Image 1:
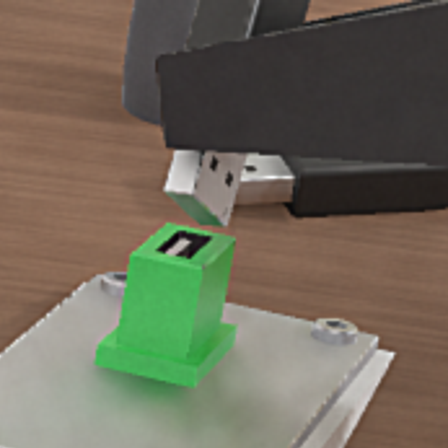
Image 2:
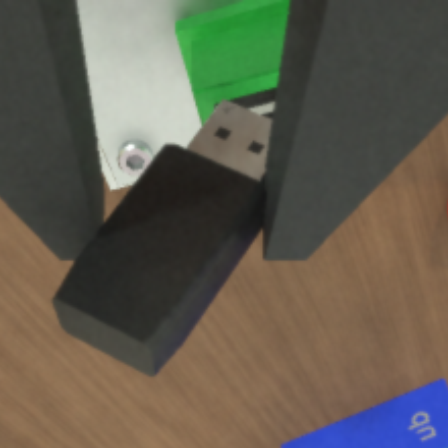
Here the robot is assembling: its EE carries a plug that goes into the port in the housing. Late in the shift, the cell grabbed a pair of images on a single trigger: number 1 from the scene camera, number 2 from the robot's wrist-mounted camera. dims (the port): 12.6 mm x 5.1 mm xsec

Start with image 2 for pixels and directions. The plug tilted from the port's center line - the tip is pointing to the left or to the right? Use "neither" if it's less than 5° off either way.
right
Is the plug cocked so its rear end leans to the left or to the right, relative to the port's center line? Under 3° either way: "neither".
left
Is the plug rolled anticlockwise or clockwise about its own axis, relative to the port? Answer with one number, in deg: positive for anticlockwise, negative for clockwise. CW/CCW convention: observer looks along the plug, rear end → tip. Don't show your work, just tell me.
-16.0
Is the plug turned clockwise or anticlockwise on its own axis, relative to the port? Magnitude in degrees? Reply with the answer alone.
clockwise, 16.0°
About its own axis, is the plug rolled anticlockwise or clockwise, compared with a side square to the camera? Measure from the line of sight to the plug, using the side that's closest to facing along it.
anticlockwise
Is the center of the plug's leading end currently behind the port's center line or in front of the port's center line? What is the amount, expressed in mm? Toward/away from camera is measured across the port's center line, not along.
in front, 0.7 mm
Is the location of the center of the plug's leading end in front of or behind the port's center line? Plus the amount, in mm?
in front, 0.7 mm
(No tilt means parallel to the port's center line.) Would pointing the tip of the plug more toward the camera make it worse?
Yes
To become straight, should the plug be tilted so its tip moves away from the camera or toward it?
It should be tilted so its tip moves away from the camera.
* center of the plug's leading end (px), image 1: (195, 210)
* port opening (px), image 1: (184, 244)
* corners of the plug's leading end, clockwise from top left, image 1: (162, 191), (192, 194), (227, 228), (198, 225)
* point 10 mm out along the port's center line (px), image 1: (196, 172)
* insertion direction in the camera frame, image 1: [-0.10, 0.90, 0.43]
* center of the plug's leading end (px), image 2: (258, 125)
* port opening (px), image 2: (258, 108)
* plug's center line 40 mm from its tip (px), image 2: (105, 336)
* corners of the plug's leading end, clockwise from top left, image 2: (222, 97), (297, 128), (294, 153), (222, 122)
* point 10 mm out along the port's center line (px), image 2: (261, 152)
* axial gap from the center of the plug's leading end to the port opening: 4.9 mm
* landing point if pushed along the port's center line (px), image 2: (257, 104)
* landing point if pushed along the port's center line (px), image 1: (189, 245)
